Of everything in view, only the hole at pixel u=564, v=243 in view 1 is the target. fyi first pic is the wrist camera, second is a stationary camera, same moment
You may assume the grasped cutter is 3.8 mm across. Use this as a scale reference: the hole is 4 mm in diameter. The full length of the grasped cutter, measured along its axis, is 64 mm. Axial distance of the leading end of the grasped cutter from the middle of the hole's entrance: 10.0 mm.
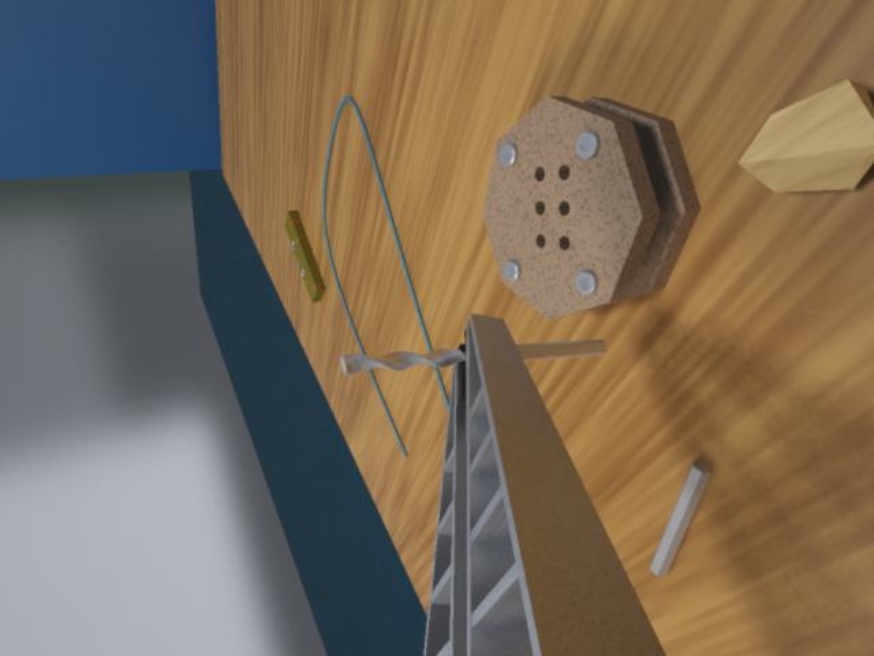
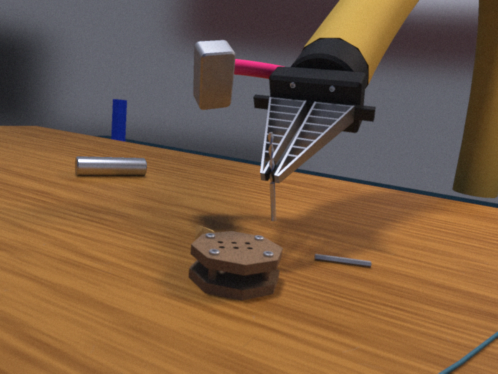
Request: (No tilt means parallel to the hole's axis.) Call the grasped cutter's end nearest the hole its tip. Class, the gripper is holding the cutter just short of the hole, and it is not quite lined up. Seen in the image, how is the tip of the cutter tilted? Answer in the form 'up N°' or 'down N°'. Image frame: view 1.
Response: down 10°
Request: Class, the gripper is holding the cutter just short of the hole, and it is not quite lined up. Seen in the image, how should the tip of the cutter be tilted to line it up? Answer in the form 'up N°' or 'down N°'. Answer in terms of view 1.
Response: up 10°
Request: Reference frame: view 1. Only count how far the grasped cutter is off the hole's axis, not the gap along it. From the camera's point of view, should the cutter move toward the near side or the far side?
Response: Toward the far side.
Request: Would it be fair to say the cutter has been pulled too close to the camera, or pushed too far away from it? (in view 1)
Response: pulled
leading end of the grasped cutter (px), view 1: x=601, y=347
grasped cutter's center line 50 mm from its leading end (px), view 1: x=414, y=360
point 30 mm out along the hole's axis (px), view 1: x=474, y=258
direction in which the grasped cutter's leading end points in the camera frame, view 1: [0.87, -0.03, 0.50]
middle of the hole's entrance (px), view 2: x=247, y=243
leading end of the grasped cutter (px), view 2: x=273, y=220
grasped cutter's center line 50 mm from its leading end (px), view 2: x=271, y=152
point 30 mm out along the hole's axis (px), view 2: x=252, y=199
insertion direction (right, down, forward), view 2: [-0.11, 0.97, 0.20]
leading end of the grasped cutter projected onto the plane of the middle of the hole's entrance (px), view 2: x=272, y=234
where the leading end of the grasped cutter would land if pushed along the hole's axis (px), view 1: x=629, y=338
